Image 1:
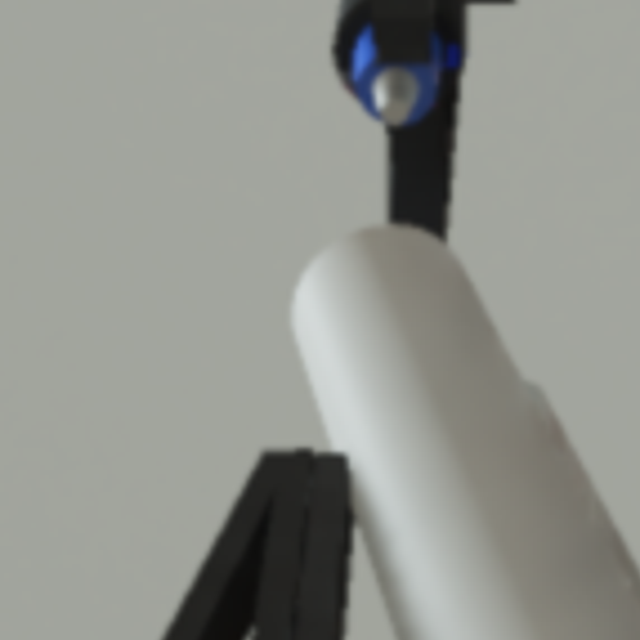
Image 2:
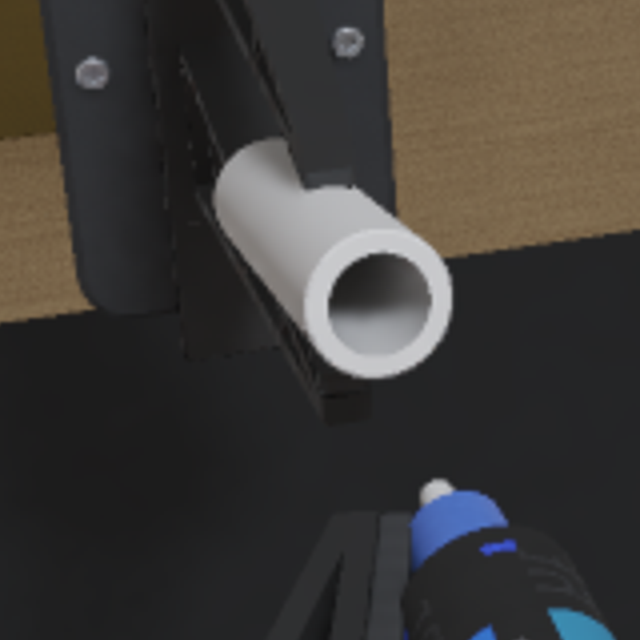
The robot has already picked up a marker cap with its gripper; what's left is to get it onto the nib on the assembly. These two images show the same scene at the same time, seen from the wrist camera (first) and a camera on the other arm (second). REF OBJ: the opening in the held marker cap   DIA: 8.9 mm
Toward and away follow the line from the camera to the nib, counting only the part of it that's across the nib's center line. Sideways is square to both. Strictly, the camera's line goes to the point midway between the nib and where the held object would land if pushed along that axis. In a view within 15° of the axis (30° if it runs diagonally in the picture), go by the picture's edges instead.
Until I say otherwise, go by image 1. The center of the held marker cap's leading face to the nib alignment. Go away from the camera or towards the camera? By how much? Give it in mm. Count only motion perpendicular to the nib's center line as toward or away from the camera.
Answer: 2.5 mm towards
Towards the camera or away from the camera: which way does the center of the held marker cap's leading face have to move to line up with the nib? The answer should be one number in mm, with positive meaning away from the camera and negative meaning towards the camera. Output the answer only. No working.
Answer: -2.5
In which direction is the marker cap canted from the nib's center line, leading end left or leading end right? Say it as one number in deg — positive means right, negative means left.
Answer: -13
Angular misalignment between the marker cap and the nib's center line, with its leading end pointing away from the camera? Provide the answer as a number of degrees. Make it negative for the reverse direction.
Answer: 3
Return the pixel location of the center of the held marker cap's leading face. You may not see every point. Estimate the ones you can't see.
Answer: [381, 306]
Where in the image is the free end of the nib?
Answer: [394, 112]
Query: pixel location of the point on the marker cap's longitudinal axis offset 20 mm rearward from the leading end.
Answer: [443, 449]
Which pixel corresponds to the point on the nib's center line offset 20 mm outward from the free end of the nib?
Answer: [384, 220]
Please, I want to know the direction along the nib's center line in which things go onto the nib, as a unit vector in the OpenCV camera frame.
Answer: [-0.01, -0.33, 0.94]
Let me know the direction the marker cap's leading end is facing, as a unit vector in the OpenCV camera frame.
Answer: [-0.24, -0.29, 0.93]
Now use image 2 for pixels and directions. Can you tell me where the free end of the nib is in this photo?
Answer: [436, 494]
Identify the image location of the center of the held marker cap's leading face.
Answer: [379, 304]
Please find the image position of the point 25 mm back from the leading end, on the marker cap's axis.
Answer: [320, 244]
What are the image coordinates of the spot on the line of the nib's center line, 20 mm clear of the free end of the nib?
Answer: [372, 358]
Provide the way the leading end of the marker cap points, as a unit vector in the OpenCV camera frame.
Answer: [0.32, 0.11, -0.94]
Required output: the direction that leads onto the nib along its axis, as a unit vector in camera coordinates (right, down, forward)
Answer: [0.31, 0.33, -0.89]
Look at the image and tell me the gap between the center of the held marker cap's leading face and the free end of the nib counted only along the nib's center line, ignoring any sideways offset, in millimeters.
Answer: 28.4
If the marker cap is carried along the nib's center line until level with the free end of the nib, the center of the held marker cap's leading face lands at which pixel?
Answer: [471, 487]
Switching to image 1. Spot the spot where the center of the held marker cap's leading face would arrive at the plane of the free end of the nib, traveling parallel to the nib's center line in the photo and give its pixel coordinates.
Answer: [396, 139]
